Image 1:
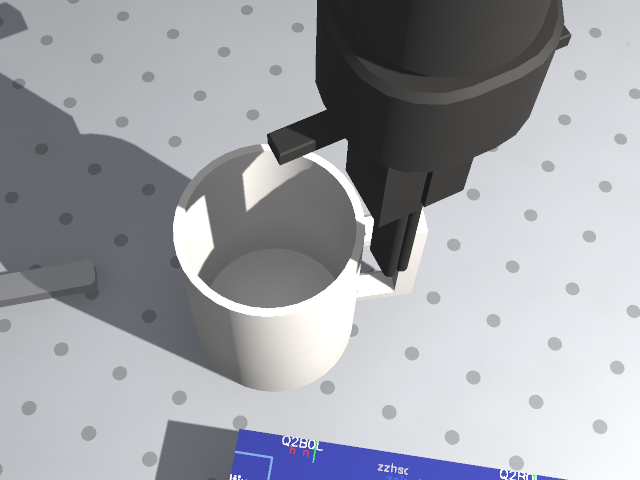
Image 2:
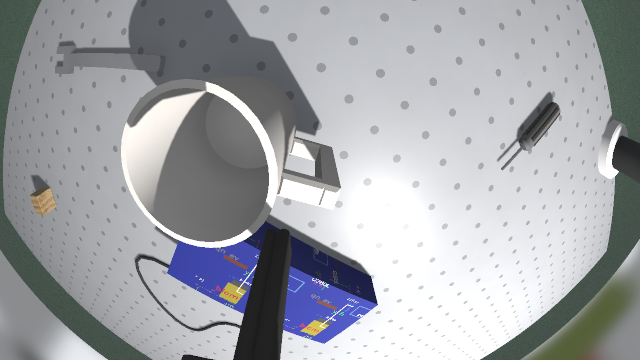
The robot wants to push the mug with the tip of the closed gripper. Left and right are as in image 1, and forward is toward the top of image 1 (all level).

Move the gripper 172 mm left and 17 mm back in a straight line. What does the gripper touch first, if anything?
The mug
